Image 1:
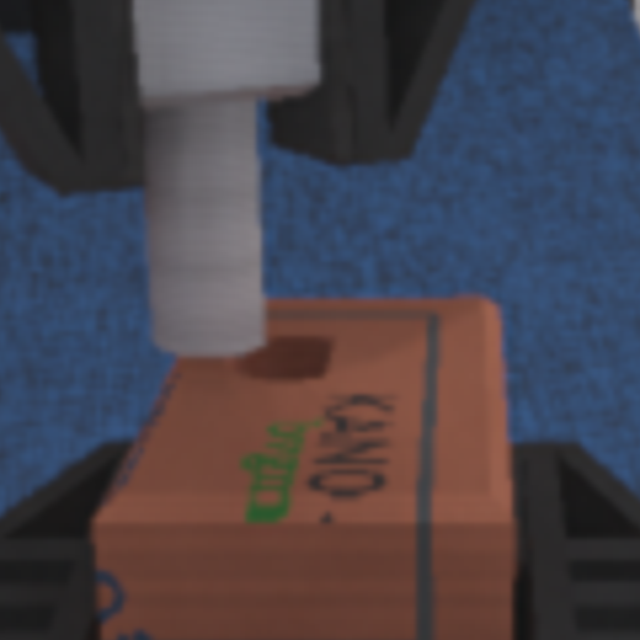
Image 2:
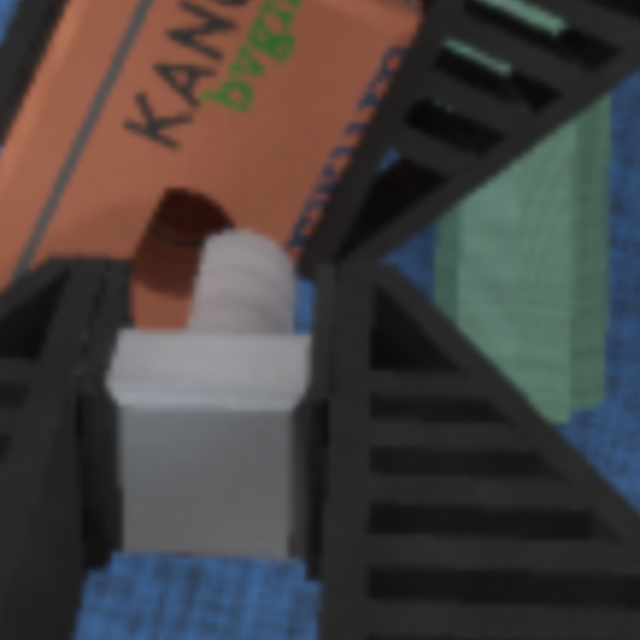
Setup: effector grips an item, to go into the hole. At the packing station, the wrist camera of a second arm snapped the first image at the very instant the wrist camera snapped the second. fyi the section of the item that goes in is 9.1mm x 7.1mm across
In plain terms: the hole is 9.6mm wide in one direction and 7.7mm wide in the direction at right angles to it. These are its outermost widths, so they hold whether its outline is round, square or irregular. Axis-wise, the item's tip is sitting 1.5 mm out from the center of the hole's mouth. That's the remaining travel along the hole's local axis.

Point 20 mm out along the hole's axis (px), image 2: (144, 373)
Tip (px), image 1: (215, 337)
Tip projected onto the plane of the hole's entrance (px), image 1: (216, 356)
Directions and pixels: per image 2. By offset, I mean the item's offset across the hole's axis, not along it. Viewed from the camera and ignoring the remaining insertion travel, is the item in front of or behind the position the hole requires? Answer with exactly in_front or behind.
behind
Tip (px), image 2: (239, 282)
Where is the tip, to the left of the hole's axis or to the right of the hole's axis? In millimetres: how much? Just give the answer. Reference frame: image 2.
5.4 mm right
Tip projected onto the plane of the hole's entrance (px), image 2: (241, 274)
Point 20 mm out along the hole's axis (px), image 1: (282, 88)
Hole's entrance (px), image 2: (177, 243)
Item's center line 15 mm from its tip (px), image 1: (205, 137)
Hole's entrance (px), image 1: (291, 357)
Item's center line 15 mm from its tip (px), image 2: (222, 381)
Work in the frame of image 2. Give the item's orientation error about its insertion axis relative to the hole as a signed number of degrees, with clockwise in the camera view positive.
-24.6°
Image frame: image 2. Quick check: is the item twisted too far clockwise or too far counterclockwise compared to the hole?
counterclockwise
